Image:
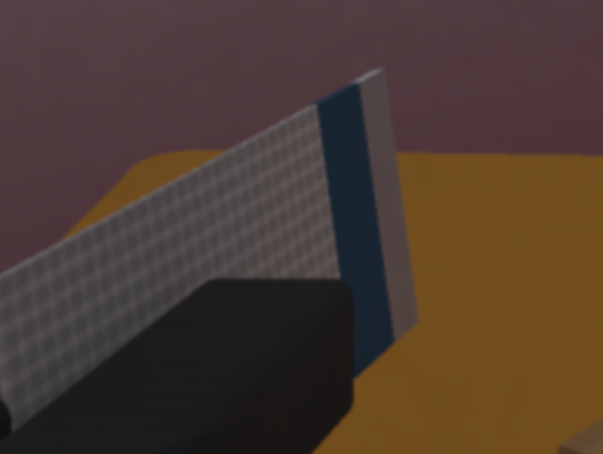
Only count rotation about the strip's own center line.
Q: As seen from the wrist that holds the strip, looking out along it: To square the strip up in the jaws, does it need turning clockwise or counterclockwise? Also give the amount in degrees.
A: clockwise, 8 degrees
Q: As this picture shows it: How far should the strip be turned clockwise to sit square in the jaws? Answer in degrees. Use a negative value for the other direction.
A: +8
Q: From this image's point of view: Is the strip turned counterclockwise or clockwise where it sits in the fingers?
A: counterclockwise
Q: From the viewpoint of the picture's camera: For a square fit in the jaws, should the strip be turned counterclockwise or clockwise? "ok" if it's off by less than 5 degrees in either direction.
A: clockwise
